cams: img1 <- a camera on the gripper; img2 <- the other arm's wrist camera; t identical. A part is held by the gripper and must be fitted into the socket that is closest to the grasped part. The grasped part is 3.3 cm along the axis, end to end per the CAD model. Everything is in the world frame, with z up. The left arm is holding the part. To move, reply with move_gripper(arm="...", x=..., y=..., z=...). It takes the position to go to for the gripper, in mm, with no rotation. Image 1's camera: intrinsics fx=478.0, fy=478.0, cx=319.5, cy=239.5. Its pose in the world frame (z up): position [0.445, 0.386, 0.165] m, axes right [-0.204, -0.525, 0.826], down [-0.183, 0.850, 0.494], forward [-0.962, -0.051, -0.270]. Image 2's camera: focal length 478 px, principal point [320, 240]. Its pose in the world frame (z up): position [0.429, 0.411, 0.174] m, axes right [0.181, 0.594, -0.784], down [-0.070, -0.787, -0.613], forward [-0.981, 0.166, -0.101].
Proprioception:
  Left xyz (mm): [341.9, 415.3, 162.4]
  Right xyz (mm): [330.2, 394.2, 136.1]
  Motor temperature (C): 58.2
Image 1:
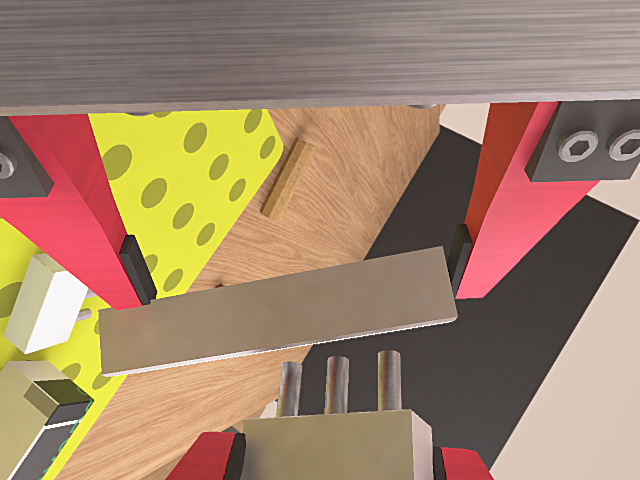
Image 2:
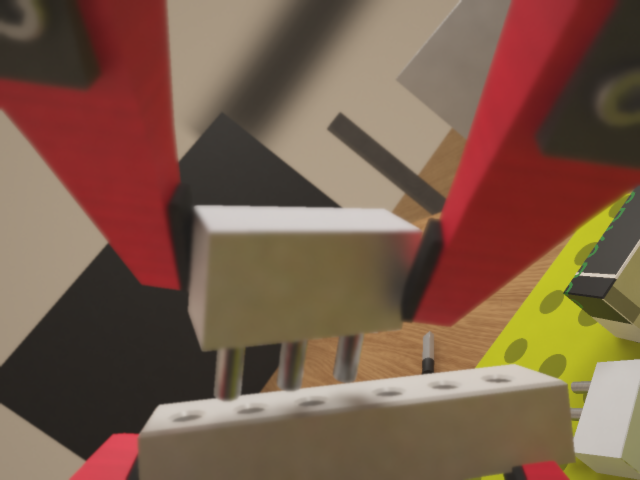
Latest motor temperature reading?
58.2 C
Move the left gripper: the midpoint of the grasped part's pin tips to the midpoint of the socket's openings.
move_gripper(arm="left", x=339.0, y=407.0, z=165.1)
